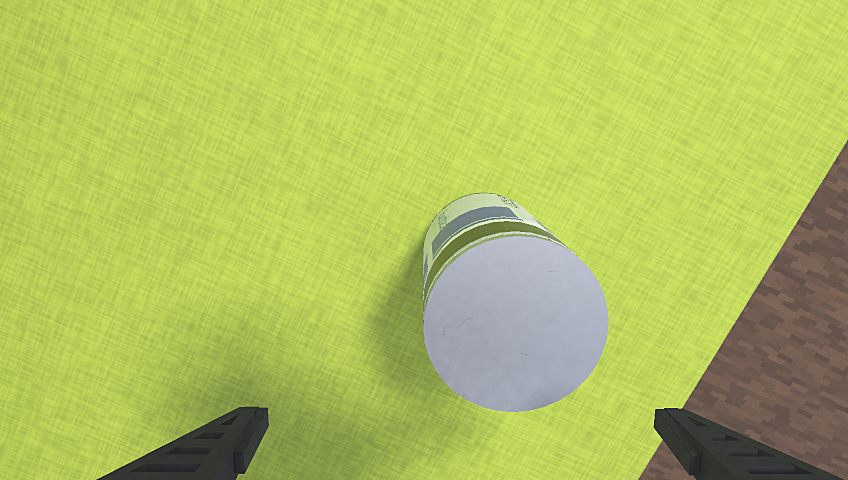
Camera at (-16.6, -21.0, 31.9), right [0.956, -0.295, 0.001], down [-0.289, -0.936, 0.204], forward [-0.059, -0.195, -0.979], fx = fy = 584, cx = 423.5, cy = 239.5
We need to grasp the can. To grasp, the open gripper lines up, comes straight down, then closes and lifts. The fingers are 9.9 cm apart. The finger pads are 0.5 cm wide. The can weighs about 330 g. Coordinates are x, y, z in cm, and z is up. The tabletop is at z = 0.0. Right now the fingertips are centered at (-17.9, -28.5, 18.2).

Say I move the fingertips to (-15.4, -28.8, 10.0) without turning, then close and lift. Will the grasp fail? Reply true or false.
false
